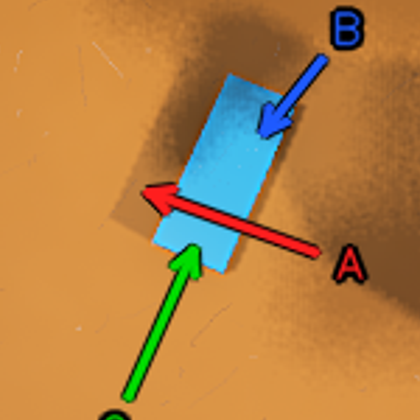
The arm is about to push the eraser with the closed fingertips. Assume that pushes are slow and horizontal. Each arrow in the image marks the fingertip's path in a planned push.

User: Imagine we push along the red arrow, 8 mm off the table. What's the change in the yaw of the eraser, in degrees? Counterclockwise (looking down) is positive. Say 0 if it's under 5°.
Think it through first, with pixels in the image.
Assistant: The push goes from (315, 252) to (148, 192).
In the image, it goes mostly left.
The center of mass is at (226, 174).
The push's line passes below the center of mass.
Pushing left, below the center of mass, turns it clockwise.
Answer: -59
